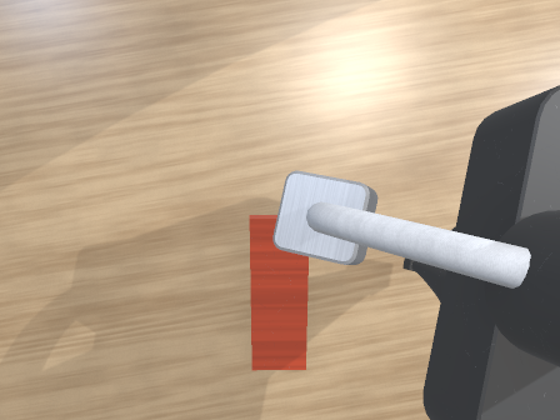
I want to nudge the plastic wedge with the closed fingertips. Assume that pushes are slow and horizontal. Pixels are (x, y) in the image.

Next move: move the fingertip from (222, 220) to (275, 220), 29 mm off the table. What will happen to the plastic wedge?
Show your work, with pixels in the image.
In the image, it goes mostly right.
The center of mass is at (278, 271).
The push's line passes above the center of mass.
Pushing right, above the center of mass, turns it clockwise.
Answer: It slides, and turns clockwise by about 25° (seen from above).
